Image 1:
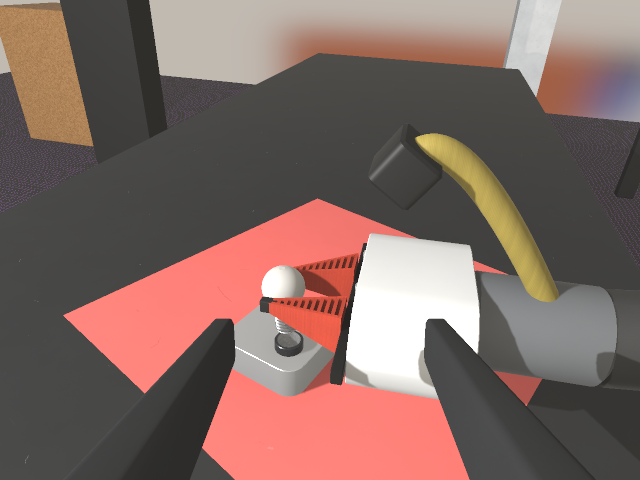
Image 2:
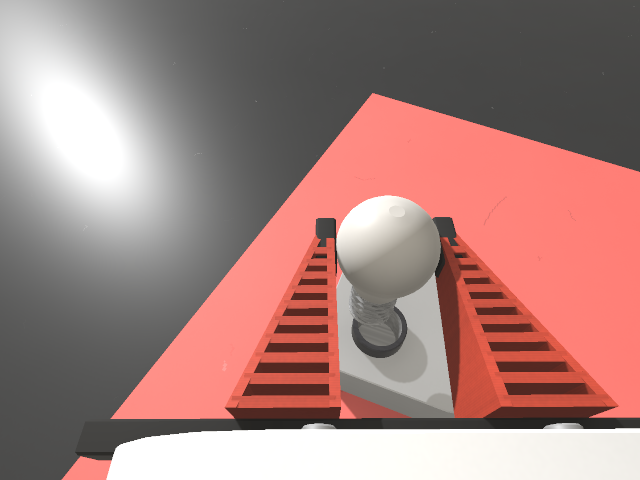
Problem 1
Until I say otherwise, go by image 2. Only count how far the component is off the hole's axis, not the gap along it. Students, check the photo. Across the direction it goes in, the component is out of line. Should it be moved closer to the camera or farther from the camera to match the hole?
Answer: Farther
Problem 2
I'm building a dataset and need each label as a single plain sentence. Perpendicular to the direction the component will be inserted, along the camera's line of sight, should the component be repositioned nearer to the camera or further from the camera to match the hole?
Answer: It should be repositioned further from the camera.
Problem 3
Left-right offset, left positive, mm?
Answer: 4.6 mm
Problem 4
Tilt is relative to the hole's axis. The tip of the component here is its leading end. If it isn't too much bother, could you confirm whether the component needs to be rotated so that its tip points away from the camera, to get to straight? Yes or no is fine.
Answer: Yes
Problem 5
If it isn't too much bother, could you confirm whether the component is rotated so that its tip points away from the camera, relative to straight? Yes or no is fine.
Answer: No
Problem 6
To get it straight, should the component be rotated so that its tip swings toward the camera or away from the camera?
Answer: Away from the camera
